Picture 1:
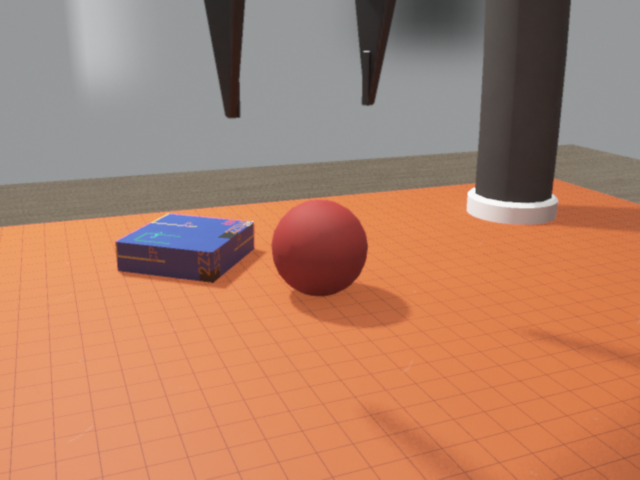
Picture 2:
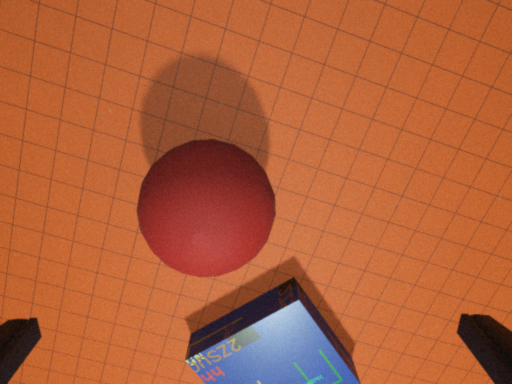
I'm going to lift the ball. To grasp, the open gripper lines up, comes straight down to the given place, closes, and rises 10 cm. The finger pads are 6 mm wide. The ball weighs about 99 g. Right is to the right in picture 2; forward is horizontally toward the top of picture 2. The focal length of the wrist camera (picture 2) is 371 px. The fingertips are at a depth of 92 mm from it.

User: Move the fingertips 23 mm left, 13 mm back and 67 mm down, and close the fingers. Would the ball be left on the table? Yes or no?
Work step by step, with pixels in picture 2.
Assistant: Open fingertips: (75, 243) and (318, 241)
Their height above the table: 66 mm
Way in: clear.
The fingers overlap it by 2 mm from their tips.
They meet a corner or a slope.
That's too steep for friction to hold.
Answer: Yes

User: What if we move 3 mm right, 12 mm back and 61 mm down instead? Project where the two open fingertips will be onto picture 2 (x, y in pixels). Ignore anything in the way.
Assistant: (131, 247) and (382, 245)

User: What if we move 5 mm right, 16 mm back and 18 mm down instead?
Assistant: (97, 328) and (432, 325)
